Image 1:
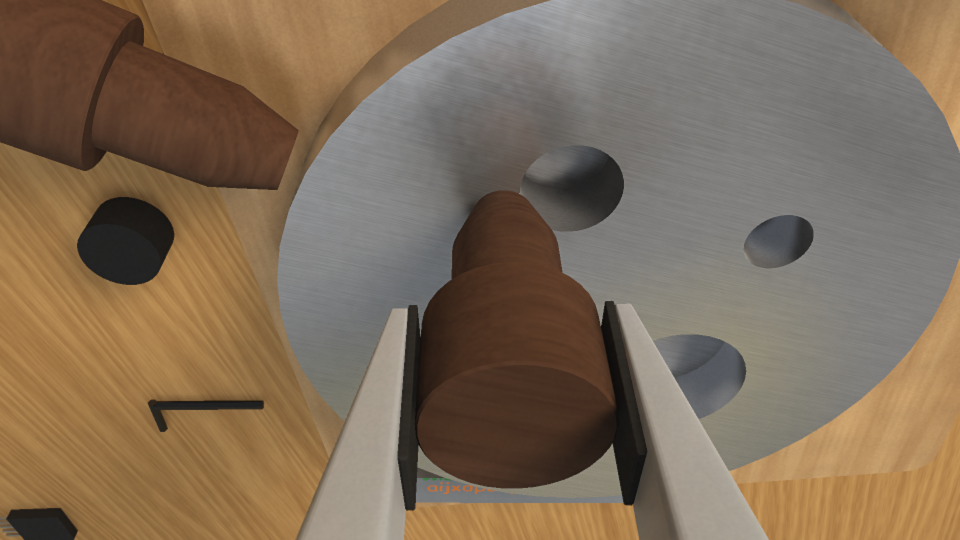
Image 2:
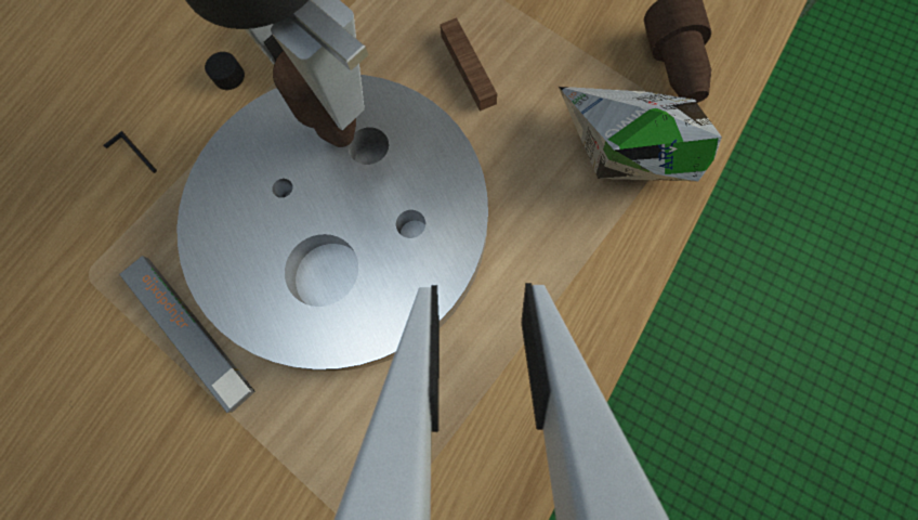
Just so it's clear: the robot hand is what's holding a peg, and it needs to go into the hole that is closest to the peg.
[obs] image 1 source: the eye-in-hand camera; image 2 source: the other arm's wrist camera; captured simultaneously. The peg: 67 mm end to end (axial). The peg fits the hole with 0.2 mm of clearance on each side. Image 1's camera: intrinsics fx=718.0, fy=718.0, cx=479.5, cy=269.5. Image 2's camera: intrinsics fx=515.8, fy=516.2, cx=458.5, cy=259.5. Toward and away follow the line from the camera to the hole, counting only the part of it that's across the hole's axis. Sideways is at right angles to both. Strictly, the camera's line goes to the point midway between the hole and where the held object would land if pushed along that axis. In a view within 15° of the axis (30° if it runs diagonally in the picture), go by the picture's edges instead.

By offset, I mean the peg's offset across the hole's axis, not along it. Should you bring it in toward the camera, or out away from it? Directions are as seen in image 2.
In toward the camera
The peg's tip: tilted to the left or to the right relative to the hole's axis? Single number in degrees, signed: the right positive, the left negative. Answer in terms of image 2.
0
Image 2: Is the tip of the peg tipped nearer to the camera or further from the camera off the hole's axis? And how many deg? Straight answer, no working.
Nearer, 1°
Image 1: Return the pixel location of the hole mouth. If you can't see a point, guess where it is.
[571, 190]
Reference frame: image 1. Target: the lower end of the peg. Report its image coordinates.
[502, 215]
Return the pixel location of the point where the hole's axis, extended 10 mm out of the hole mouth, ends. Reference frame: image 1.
[576, 214]
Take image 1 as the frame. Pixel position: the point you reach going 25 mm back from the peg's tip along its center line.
[507, 281]
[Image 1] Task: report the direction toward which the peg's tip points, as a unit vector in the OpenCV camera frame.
[-0.01, -0.65, 0.76]
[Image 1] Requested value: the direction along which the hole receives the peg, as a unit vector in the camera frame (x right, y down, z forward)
[-0.02, -0.65, 0.76]
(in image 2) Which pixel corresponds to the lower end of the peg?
[341, 136]
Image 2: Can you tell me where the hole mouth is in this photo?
[368, 145]
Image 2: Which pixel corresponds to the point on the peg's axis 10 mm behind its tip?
[337, 128]
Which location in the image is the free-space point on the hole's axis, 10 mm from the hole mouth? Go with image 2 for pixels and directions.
[365, 137]
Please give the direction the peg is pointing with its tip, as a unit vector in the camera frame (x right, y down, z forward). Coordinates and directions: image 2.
[0.03, 0.27, 0.96]
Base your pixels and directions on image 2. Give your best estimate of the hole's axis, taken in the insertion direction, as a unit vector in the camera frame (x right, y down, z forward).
[0.03, 0.26, 0.96]
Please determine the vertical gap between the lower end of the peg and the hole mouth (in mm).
0.2 mm
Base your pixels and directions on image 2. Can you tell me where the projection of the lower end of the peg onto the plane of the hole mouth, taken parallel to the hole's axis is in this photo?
[341, 136]
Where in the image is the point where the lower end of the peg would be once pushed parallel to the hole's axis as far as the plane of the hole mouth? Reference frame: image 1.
[502, 215]
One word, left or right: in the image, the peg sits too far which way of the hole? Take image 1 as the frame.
left
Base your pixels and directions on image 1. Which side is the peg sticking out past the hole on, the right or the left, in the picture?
left
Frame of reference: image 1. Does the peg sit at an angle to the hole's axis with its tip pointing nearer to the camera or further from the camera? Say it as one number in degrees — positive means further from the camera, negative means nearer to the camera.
+1
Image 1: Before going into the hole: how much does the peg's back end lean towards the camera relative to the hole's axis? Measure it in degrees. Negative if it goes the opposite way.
+1
